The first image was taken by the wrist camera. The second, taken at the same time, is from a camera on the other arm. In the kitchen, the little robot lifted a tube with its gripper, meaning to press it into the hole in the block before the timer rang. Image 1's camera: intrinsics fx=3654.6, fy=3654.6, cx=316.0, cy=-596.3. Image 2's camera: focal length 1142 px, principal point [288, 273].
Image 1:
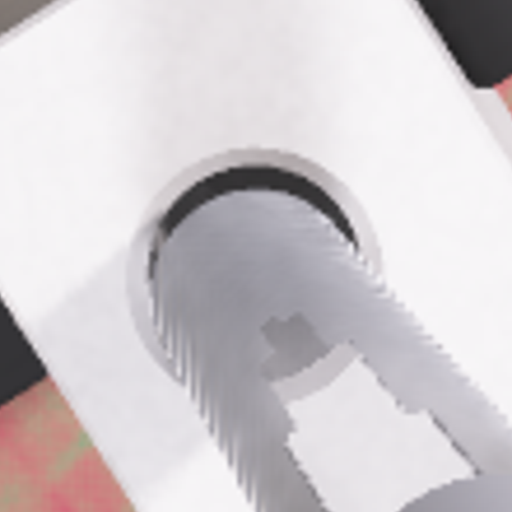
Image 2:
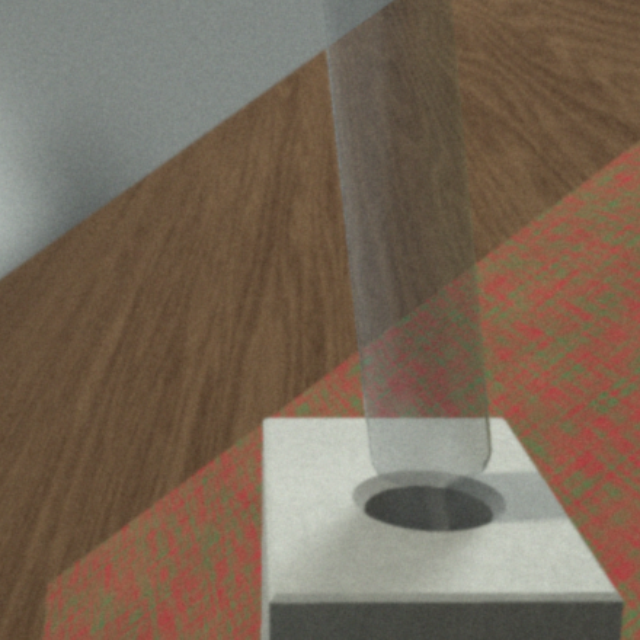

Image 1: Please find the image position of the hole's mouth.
[254, 277]
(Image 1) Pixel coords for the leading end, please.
[251, 289]
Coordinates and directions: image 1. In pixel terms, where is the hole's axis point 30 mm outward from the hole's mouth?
[253, 450]
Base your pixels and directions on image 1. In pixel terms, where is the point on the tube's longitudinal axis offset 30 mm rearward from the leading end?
[375, 465]
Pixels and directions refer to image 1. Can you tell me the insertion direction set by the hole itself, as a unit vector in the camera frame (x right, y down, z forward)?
[-0.02, 0.04, 1.00]
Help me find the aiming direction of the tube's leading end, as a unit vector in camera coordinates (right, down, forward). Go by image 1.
[-0.16, 0.04, 0.99]
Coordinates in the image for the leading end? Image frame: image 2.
[432, 467]
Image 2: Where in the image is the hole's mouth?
[428, 498]
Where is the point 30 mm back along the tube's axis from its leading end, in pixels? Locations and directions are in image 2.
[390, 47]
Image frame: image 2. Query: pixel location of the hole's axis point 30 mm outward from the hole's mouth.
[445, 80]
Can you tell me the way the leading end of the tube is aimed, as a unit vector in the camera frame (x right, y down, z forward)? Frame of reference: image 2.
[0.11, 0.98, 0.13]
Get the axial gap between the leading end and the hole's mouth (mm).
2.4 mm
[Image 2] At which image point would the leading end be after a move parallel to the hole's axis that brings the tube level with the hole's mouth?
[430, 499]
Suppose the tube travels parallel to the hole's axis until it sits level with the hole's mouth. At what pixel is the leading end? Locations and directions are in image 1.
[251, 278]
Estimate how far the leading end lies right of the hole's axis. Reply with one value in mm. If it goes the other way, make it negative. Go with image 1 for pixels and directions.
-0.2
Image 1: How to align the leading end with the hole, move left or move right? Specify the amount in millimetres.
right, 0.2 mm
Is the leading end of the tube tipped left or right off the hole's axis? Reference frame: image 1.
left
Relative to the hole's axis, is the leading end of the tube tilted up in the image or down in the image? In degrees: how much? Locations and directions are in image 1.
0.0°
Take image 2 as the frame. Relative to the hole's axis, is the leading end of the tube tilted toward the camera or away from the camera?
toward
